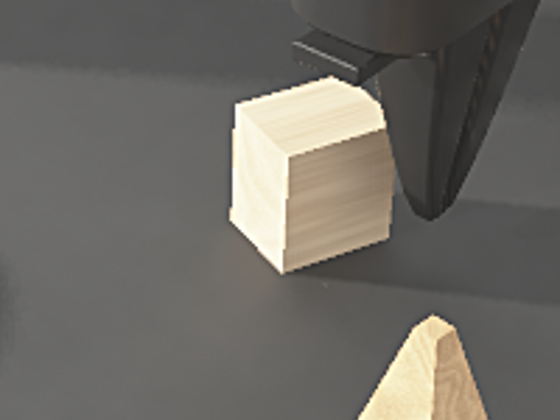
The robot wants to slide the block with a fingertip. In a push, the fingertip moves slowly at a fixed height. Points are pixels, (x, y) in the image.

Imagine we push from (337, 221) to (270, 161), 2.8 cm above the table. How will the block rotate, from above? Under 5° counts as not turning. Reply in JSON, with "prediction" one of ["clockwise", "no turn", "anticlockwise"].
{"prediction": "clockwise"}
